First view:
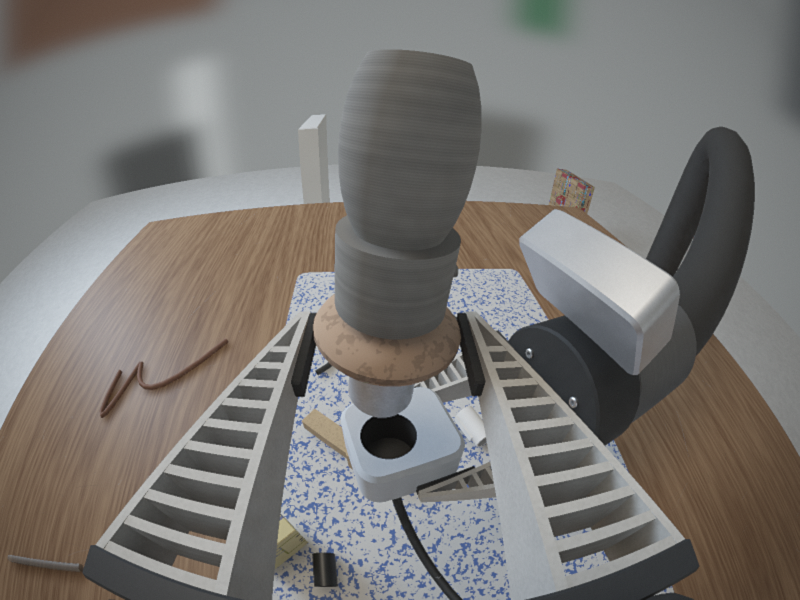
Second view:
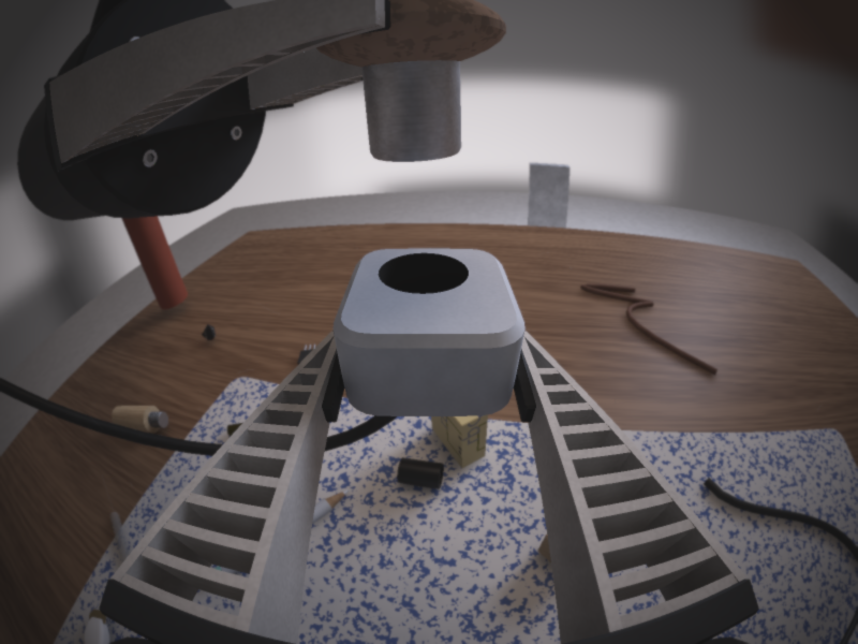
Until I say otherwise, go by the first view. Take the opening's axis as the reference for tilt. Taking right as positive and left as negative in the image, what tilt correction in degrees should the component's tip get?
5°

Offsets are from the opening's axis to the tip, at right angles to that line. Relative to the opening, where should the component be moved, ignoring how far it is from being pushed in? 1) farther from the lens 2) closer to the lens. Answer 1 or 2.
1

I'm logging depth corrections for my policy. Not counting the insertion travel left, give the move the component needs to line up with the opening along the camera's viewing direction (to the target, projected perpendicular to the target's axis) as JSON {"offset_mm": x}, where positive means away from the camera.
{"offset_mm": 2.3}

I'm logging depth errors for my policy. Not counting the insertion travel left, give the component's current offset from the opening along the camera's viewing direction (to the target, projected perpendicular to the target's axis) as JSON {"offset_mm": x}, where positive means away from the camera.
{"offset_mm": -2.3}

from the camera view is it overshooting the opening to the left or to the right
to the left

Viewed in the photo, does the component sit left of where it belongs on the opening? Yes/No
Yes
